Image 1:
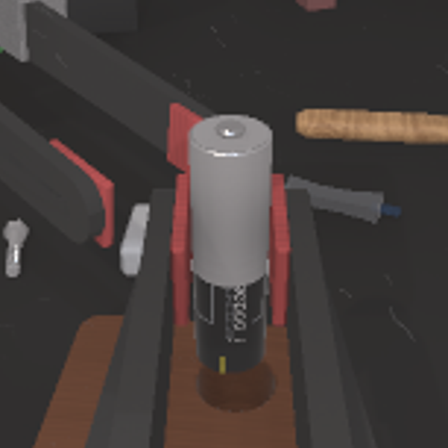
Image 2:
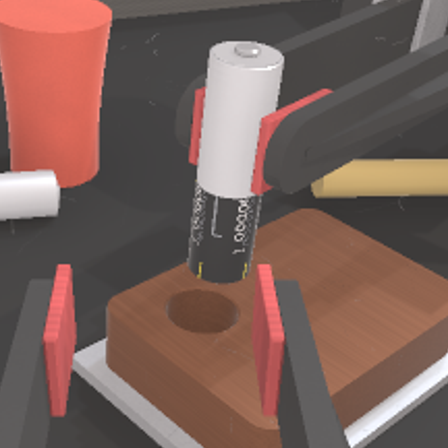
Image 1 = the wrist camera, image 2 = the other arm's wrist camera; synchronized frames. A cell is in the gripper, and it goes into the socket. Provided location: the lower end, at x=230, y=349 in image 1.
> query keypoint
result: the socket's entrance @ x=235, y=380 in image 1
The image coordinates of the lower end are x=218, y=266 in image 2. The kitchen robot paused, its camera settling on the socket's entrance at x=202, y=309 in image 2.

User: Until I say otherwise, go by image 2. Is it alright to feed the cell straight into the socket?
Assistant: No. Move the cell 2.5 mm to the left and 1.6 mm toward the viewer. Then push it straight in.
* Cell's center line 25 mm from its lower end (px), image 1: x=230, y=251
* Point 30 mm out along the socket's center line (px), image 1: x=236, y=270
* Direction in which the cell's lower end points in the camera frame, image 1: [0.00, 0.82, 0.58]
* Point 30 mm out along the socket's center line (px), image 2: x=215, y=199
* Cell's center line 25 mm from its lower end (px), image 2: x=231, y=169
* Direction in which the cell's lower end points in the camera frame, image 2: [-0.07, 0.78, 0.63]
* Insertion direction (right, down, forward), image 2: [-0.07, 0.78, 0.63]
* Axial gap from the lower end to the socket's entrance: 11.7 mm
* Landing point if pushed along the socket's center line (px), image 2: x=213, y=306
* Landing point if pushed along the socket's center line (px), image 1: x=230, y=390

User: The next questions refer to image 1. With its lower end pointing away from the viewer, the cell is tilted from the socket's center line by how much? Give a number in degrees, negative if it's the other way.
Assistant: 0.0
